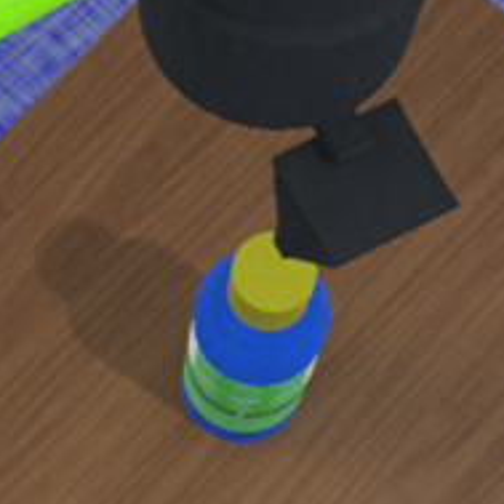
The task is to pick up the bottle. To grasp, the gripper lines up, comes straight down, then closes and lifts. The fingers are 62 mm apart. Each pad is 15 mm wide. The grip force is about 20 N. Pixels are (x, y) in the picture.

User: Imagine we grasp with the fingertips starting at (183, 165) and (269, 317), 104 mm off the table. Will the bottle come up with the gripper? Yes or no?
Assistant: No
